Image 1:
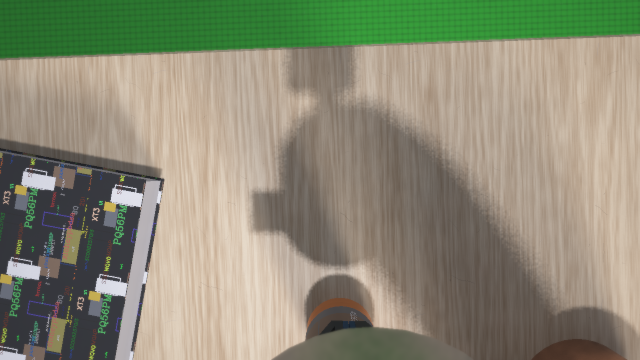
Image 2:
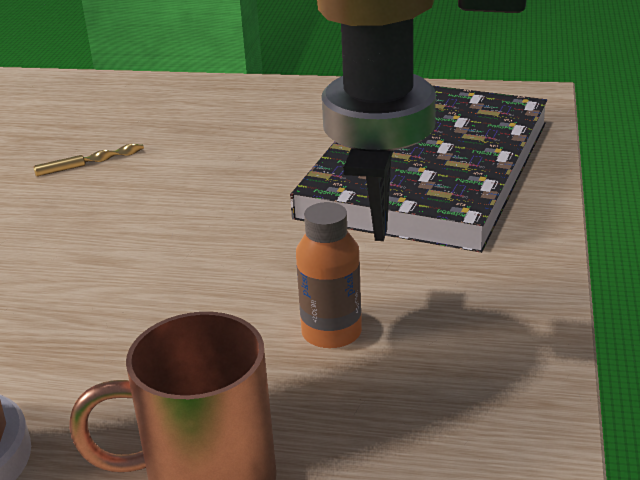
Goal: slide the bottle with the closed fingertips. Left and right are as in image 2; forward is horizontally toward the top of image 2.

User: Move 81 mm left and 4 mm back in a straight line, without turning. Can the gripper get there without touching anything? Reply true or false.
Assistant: false
